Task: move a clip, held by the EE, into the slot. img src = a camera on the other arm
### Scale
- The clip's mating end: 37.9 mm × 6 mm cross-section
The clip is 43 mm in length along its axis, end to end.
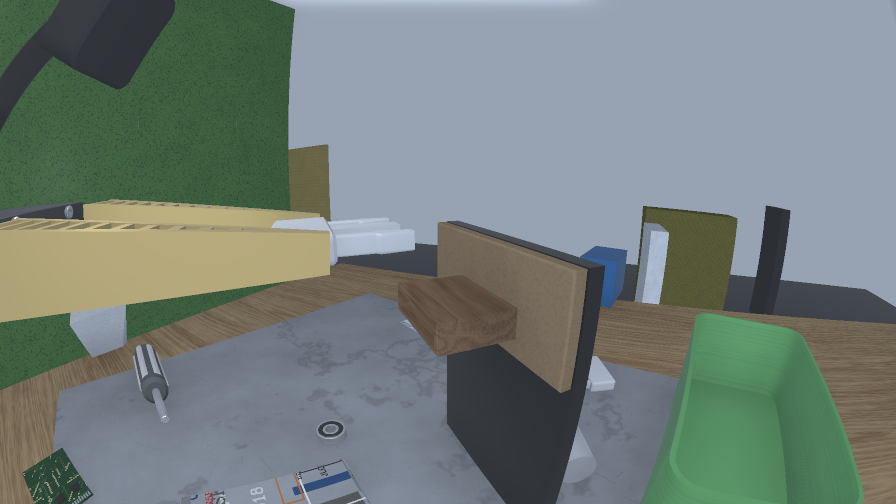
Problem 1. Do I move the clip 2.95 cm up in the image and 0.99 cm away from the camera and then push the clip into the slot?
Not yet. That move goes the wrong way. Shift the clip 2.95 cm down in the image and 0.99 cm away from the camera. Then push it straight in.

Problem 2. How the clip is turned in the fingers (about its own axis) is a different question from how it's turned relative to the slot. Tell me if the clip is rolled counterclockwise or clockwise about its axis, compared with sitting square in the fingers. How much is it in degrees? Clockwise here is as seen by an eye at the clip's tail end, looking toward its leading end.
0°

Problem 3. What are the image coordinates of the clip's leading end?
[398, 231]

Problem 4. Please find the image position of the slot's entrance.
[414, 315]

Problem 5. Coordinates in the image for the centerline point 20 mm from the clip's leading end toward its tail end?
[339, 236]

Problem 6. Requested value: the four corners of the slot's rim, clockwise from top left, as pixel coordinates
[399, 290], [433, 327], [434, 347], [399, 306]

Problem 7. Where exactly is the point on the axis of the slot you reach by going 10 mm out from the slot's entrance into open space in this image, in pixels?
[387, 319]

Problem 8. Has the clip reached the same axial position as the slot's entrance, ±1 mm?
no

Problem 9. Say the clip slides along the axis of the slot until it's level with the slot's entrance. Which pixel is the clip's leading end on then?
[412, 230]

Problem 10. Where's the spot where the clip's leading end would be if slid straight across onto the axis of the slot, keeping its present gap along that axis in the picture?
[401, 317]

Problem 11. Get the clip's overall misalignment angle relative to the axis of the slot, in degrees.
0°
